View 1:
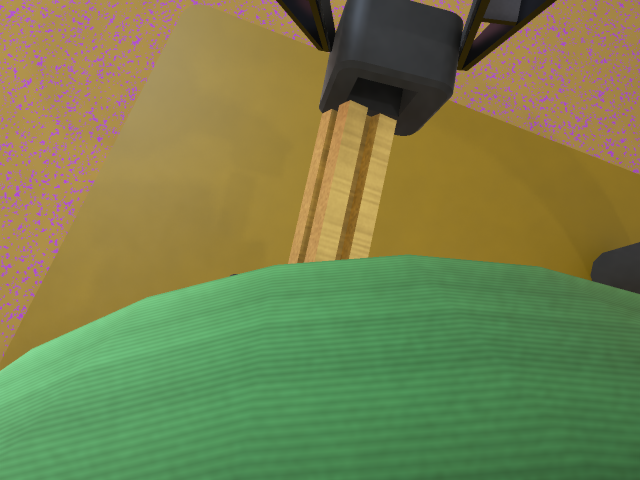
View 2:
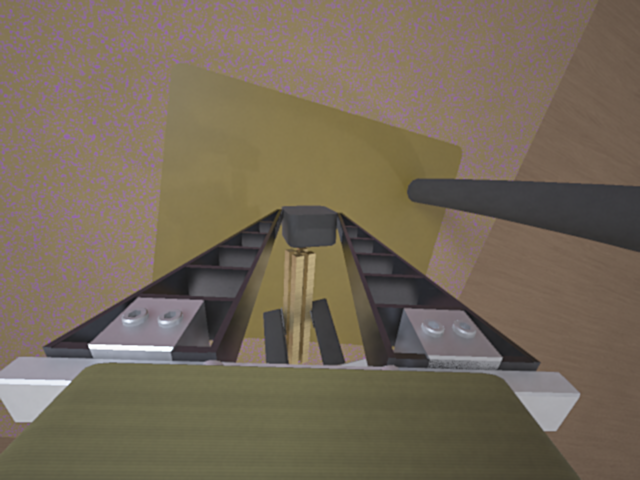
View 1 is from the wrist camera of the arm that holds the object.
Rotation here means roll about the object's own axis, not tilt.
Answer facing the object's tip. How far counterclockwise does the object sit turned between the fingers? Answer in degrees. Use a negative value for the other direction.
+26.3
